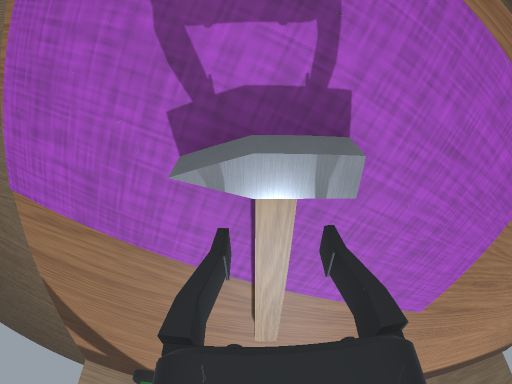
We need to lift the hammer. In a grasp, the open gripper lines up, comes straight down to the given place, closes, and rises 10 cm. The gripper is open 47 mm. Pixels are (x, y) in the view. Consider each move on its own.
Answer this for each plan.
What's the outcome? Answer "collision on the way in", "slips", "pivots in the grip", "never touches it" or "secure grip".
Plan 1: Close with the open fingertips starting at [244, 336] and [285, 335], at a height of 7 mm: never touches it
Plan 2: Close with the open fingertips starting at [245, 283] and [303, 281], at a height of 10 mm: pivots in the grip
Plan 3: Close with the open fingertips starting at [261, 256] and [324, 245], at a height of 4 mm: collision on the way in
